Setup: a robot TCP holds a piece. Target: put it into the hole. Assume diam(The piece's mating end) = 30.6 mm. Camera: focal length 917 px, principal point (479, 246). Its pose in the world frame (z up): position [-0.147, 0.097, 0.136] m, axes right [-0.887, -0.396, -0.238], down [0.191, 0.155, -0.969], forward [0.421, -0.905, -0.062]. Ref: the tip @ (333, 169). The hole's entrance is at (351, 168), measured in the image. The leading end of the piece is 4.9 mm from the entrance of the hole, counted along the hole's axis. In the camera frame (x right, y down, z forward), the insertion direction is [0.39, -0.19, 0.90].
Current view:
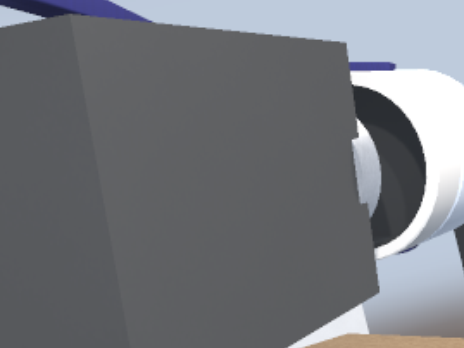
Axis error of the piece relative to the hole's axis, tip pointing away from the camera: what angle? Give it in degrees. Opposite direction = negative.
-0.4
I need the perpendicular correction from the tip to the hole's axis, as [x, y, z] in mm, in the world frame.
[-1.5, 0.0, -0.9]
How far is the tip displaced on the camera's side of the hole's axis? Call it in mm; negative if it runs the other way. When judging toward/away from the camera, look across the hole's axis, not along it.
-1.5
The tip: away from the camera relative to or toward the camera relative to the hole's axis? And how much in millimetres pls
1.5 mm away
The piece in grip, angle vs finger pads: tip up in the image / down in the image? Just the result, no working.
up
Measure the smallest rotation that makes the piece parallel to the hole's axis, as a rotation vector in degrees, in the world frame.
[0, 0, 0]
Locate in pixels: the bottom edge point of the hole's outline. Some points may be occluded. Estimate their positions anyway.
(369, 244)
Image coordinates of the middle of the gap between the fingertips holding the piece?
(155, 222)
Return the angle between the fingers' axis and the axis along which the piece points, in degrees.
11.0
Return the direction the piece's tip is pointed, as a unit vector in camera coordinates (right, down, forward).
[0.39, -0.19, 0.90]
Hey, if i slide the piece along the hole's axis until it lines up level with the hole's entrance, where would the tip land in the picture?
(345, 166)
